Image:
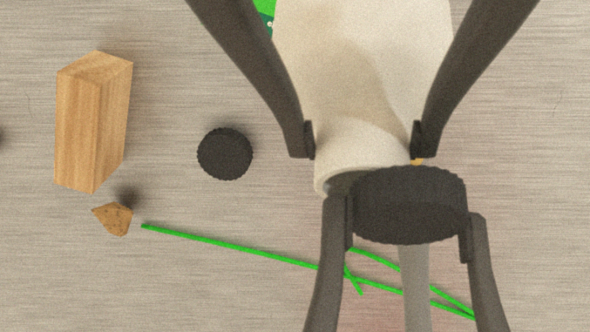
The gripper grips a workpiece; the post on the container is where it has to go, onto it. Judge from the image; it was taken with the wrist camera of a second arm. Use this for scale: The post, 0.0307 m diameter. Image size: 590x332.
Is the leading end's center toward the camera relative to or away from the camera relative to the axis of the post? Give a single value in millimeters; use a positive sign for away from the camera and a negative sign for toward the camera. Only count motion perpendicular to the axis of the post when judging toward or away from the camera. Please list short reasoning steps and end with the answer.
Leading end at (406, 191), post at (362, 188)
Gap along the axis ≈ 0.9 mm
Pushed straight on, it lands at (406, 189)
Its miss has a component of 1.5 px away from the camera
Scale that way ≈ 1.37 px/mm
Offset = 1.5 / 1.37 = 1.1 mm
=> 1.1

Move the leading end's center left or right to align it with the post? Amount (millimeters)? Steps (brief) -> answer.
Leading end at (406, 191), post at (362, 188)
Gap along the axis ≈ 0.9 mm
Pushed straight on, it lands at (406, 189)
Its miss has a component of 44.2 px right
Scale that way ≈ 3.17 px/mm
Offset = 44.2 / 3.17 = 13.9 mm
=> Left, 13.9 mm

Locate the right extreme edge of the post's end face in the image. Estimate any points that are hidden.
(409, 187)

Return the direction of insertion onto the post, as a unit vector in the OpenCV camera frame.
[0.00, -0.89, 0.46]

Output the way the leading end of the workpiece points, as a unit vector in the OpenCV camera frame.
[0.00, -0.89, 0.46]

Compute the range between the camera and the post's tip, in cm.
15.5 cm

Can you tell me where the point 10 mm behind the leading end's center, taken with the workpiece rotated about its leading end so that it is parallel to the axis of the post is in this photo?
(408, 221)
